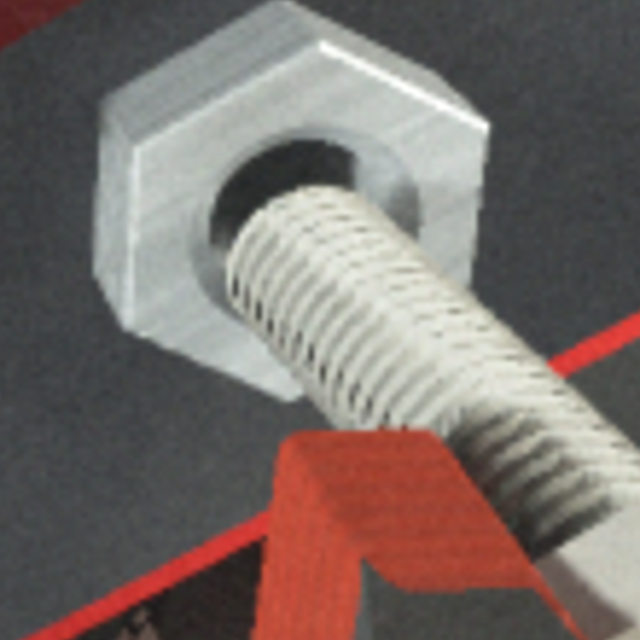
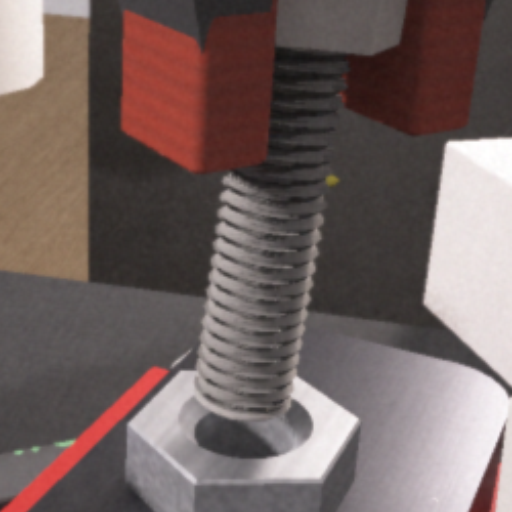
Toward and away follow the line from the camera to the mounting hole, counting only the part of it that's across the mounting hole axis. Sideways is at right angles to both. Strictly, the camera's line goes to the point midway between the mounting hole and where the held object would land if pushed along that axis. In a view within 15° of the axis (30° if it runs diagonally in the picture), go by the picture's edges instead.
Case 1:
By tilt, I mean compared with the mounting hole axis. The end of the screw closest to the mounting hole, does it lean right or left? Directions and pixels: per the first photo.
It leans left.
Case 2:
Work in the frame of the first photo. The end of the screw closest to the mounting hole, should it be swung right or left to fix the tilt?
It should be swung right.
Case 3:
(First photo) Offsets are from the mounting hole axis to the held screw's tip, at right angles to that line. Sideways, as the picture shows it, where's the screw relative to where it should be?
Too far left
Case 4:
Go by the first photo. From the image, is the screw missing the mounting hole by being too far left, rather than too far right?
Yes
